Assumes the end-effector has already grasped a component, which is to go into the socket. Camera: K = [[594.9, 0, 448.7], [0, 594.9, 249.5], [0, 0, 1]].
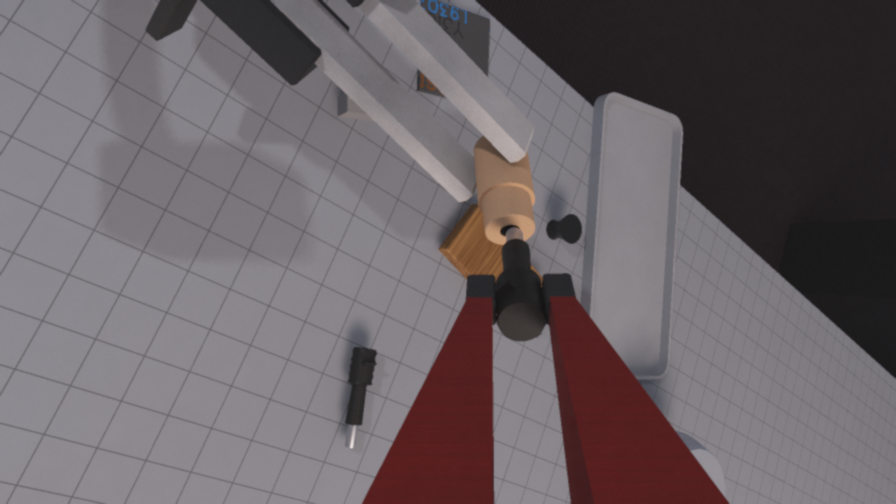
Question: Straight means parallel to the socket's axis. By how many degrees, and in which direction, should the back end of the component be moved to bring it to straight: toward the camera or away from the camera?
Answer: 27°, away from the camera

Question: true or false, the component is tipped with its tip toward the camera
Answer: false

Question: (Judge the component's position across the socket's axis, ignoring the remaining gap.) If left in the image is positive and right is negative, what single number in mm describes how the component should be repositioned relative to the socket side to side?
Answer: +1.3 mm

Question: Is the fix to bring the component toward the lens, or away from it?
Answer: Away from the lens, 1.6 mm.
